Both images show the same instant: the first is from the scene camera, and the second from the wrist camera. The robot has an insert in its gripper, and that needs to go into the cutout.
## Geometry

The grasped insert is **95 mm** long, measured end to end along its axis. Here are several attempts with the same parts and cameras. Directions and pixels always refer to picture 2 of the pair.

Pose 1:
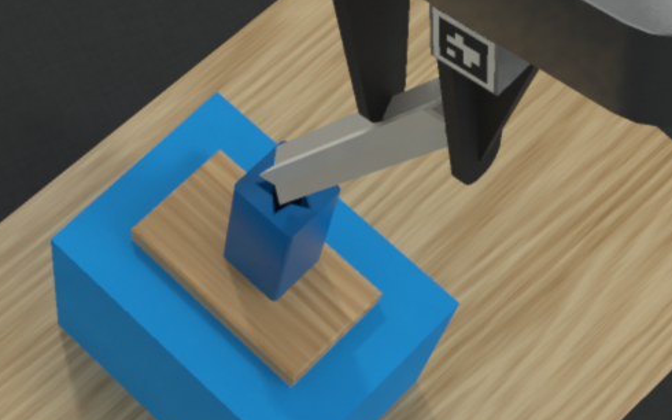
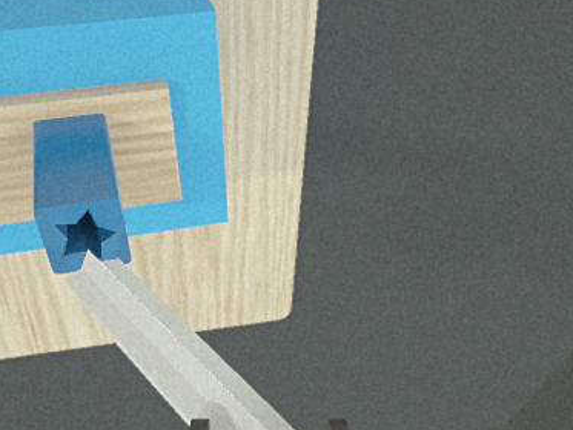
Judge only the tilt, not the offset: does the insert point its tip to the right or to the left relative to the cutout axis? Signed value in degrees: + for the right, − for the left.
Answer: -23
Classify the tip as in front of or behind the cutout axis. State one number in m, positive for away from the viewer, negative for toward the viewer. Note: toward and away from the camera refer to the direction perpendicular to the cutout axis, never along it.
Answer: 0.0030
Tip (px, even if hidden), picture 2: [91, 275]
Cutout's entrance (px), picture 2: [85, 238]
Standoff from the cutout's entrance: 0.0131 m

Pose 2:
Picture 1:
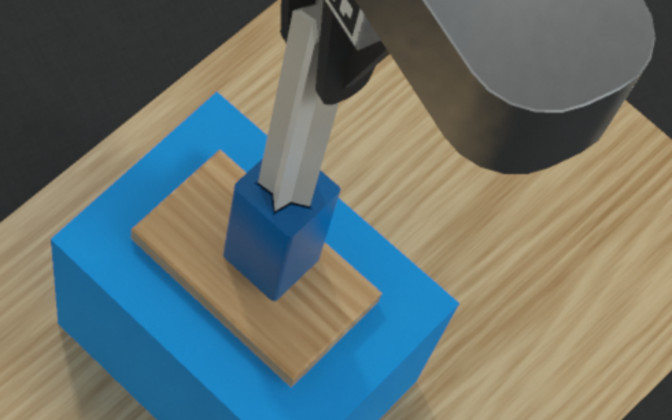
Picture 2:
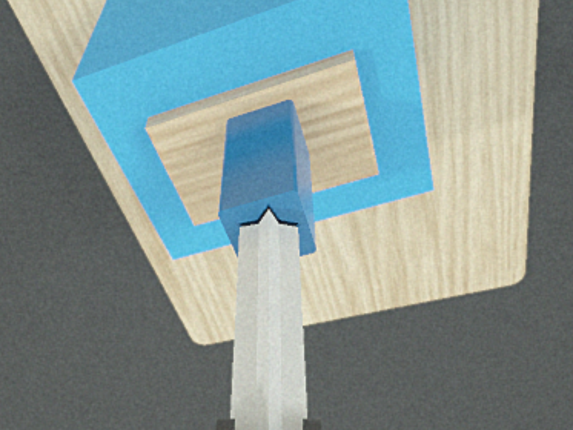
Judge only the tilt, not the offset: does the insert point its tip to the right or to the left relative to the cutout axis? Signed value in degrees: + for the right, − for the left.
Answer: 0
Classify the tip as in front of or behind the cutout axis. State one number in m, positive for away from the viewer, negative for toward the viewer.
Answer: 0.0001
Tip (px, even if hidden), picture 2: [268, 233]
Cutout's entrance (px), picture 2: [268, 232]
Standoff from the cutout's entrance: 0.0002 m

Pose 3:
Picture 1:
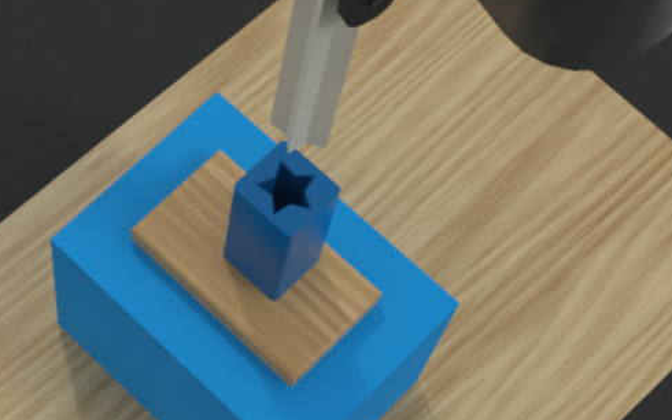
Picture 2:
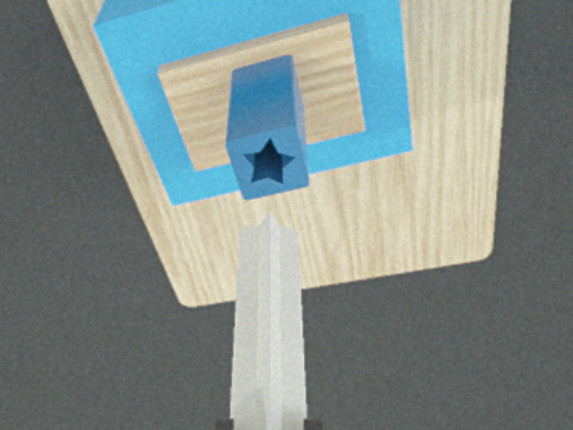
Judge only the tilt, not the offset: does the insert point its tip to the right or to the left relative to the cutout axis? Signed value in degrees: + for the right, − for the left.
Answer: 0
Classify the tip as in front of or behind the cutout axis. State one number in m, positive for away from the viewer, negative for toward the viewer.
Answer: 0.0000
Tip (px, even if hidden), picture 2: [268, 234]
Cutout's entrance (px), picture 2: [268, 164]
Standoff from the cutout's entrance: 0.0368 m

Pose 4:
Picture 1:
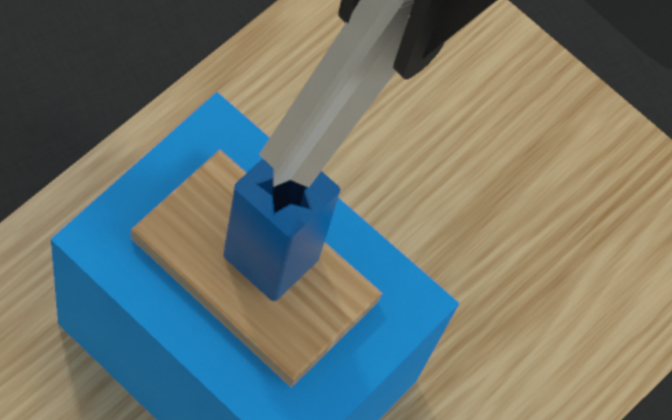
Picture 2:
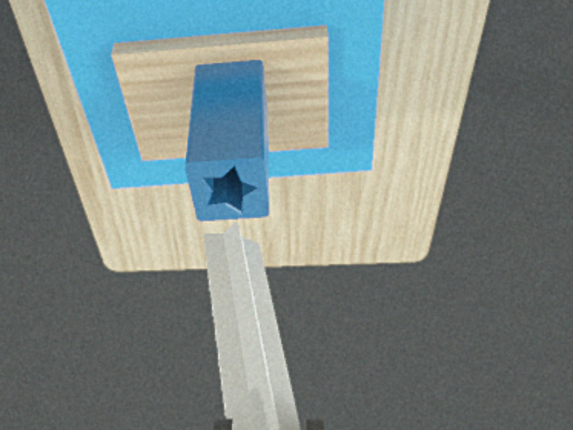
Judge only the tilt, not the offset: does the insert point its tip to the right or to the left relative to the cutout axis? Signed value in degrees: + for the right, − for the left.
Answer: -7
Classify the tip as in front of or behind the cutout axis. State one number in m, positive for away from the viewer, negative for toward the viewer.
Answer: 0.0030
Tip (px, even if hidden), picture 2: [229, 244]
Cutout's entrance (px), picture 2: [228, 191]
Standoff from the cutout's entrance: 0.0195 m

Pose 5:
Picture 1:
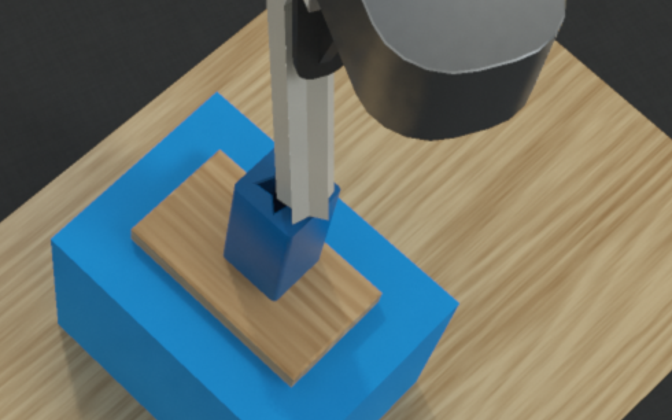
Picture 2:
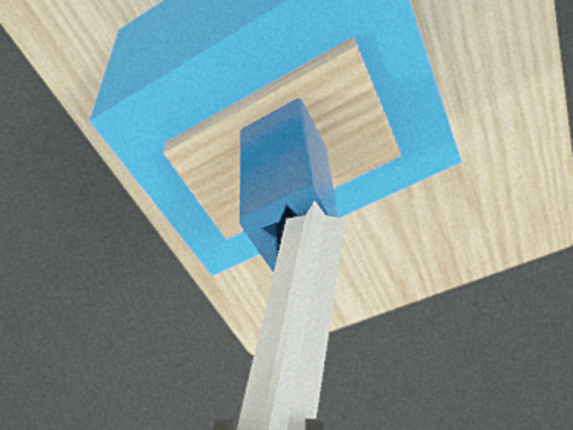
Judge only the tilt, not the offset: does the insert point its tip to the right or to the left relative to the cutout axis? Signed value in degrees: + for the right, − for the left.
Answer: 12
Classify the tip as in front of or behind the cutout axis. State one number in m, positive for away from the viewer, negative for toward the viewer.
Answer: -0.0025
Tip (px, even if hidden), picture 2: [316, 224]
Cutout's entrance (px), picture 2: [291, 232]
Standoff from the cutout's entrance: 0.0014 m
